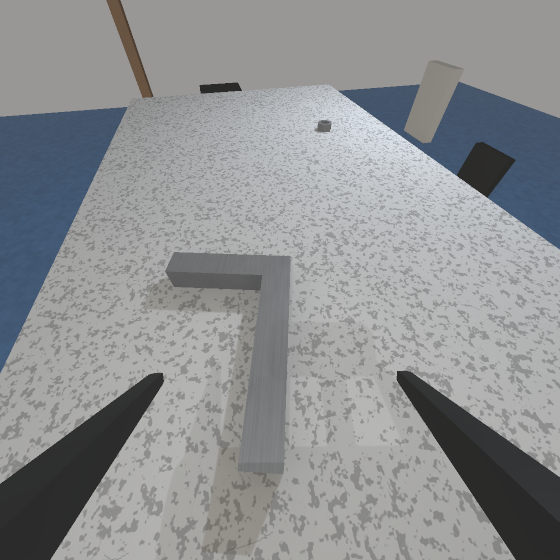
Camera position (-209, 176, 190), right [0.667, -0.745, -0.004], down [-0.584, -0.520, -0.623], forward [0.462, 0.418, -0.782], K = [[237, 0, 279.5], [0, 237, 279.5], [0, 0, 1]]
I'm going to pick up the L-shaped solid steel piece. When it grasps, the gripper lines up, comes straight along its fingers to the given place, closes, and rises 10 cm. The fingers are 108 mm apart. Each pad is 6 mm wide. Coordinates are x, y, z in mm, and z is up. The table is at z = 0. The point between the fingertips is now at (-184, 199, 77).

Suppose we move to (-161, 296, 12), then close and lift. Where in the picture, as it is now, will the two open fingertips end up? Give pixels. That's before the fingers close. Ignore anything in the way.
(156, 304) and (277, 302)

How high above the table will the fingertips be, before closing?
12 mm

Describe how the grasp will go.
A finger hits the L-shaped solid steel piece on the way in.

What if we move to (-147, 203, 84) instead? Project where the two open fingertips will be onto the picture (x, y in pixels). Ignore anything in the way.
(217, 313) and (425, 311)

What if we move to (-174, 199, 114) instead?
(147, 325) and (447, 322)

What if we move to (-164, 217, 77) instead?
(177, 325) and (380, 323)

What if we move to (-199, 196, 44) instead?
(163, 421) and (365, 419)

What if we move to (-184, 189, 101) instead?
(152, 376) and (448, 373)

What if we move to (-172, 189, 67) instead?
(202, 378) and (417, 376)

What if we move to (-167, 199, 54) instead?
(205, 366) and (395, 364)
